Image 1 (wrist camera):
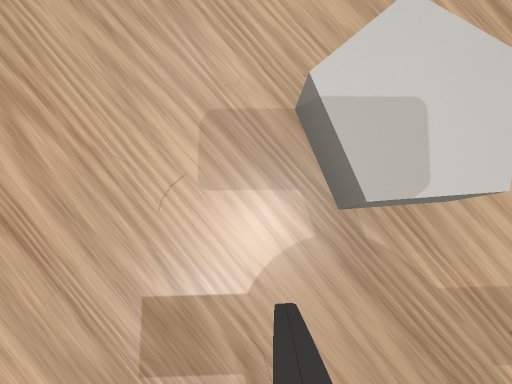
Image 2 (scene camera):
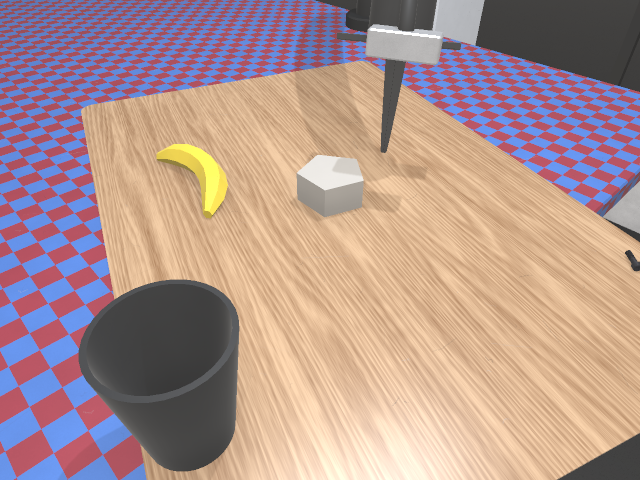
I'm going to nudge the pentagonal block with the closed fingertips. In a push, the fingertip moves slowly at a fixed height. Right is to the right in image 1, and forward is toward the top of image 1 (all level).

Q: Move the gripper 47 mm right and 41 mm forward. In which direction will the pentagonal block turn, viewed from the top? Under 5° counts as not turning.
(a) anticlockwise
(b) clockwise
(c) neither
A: a

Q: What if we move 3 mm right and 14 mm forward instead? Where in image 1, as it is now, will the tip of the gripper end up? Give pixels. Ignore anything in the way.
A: (295, 259)
